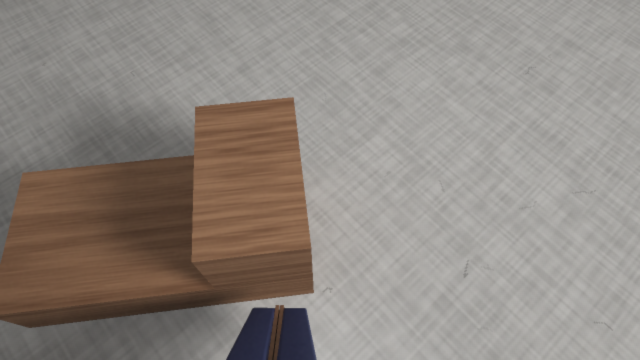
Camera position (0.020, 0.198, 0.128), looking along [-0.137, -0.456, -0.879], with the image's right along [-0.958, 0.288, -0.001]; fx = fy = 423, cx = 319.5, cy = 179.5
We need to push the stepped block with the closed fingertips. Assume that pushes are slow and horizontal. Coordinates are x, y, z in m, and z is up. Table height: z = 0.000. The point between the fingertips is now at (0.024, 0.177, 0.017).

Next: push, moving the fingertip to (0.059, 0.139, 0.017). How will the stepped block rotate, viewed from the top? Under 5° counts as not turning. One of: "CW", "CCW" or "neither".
CW
